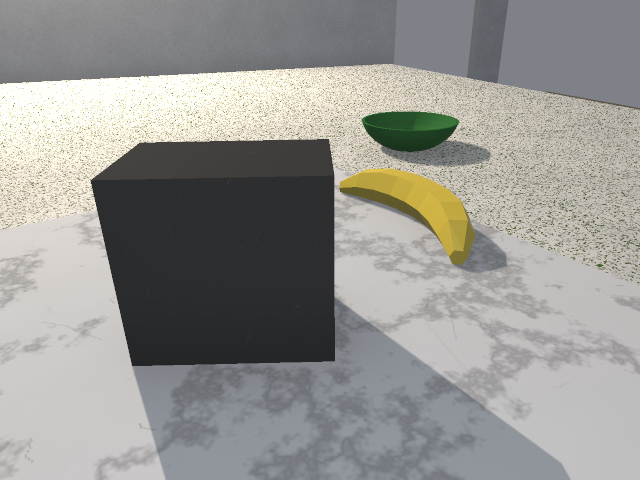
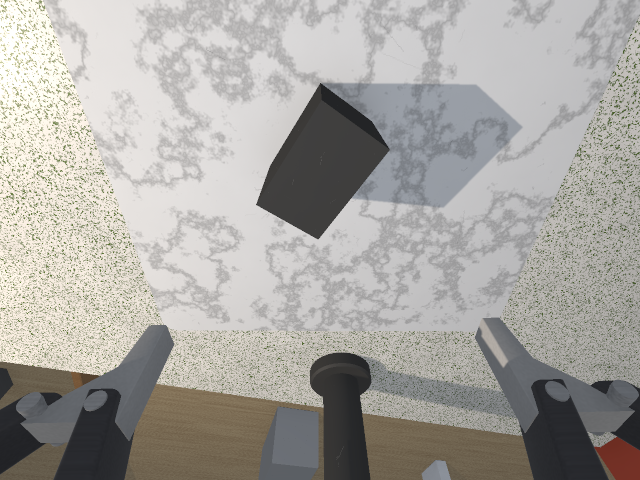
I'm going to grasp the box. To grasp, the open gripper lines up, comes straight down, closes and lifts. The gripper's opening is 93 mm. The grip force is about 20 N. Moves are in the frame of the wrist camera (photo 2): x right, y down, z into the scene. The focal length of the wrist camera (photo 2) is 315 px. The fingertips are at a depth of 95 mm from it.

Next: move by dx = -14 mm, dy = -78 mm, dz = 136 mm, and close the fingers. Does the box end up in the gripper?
No.

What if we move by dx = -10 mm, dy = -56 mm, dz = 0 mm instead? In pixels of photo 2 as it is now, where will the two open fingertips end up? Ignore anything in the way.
(137, 150) and (445, 142)

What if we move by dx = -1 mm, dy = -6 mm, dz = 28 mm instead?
(200, 298) and (438, 293)

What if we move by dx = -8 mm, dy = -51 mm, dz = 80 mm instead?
(224, 200) and (391, 196)

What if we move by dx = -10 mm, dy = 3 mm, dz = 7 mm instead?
(151, 338) and (437, 331)

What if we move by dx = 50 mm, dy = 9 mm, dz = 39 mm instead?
(330, 329) and (549, 324)

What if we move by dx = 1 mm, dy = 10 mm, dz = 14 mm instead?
(193, 350) and (460, 344)

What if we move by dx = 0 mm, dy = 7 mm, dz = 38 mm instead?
(213, 324) and (433, 320)

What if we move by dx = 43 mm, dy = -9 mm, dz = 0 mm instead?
(311, 306) and (619, 299)
